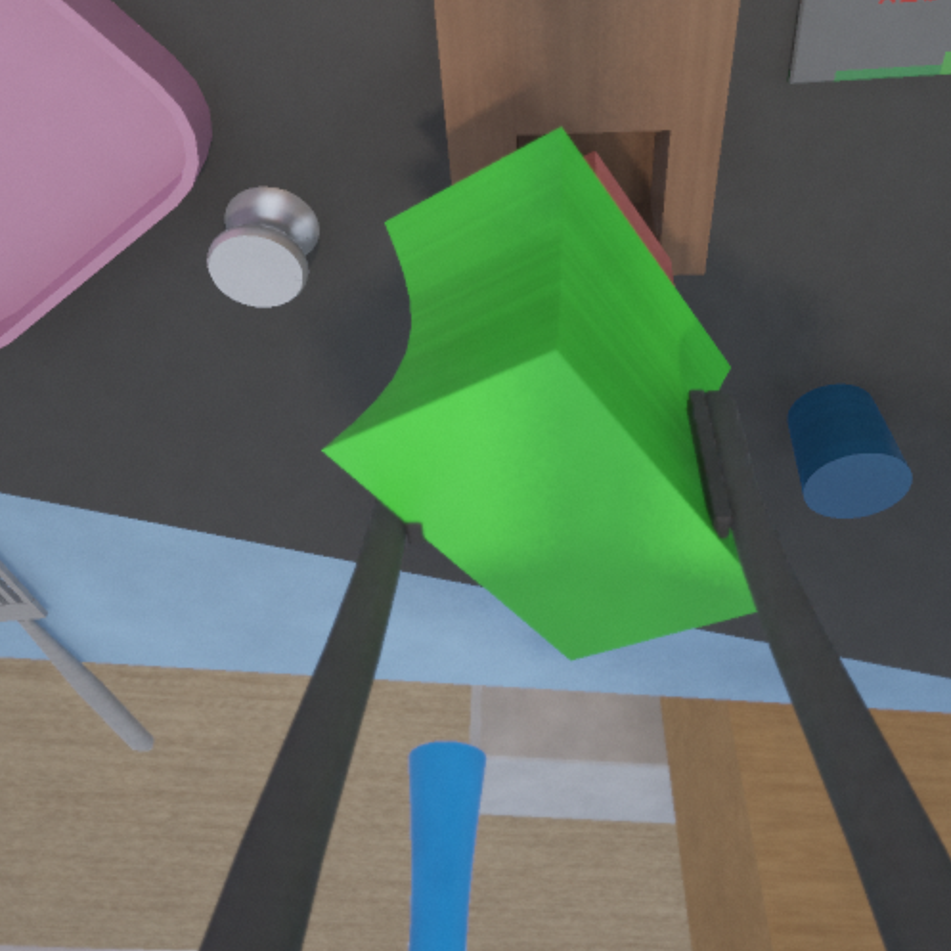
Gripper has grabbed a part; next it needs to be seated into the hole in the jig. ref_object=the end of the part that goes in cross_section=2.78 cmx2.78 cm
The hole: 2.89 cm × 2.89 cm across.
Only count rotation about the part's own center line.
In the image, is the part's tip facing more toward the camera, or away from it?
away
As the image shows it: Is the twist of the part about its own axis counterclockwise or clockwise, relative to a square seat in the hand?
counterclockwise
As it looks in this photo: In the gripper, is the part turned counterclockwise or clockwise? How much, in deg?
31 degrees counterclockwise
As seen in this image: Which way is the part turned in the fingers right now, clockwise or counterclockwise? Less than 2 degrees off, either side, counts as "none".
counterclockwise
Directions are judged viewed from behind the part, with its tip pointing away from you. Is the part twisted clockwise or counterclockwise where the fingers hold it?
counterclockwise
